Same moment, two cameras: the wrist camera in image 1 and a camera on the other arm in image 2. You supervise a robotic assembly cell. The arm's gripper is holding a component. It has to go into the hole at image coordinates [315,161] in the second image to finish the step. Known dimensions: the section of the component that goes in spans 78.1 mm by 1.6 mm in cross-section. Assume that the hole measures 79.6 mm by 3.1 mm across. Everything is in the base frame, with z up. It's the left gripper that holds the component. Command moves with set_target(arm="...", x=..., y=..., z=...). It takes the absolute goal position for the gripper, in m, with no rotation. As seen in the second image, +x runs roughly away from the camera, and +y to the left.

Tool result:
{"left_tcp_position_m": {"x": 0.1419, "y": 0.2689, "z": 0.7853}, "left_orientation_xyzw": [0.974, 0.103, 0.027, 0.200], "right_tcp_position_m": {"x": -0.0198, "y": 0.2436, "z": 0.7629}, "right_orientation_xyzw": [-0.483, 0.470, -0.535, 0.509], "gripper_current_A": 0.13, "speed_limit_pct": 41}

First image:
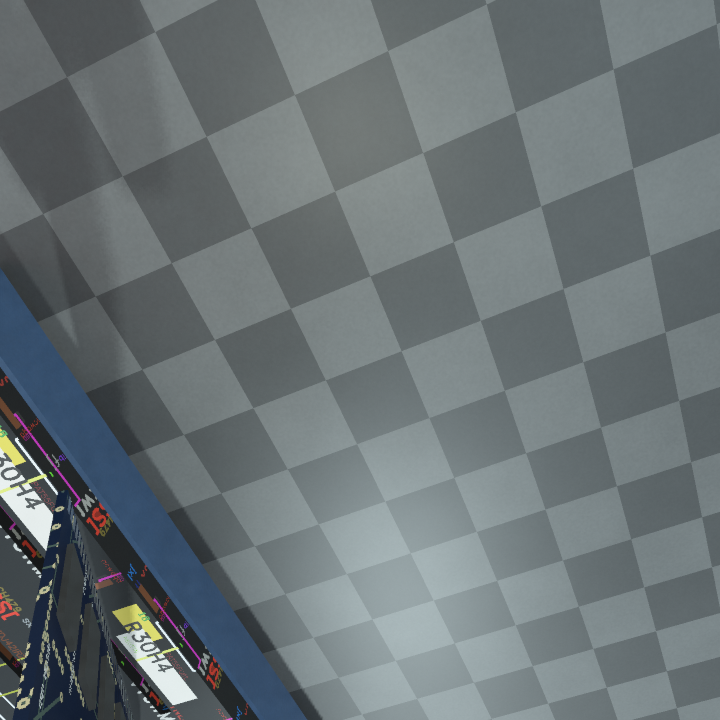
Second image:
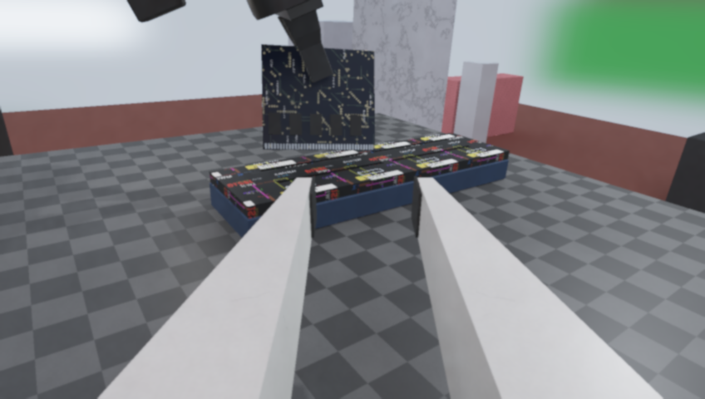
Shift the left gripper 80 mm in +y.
set_target(arm="left", x=0.1419, y=0.3489, z=0.7853)
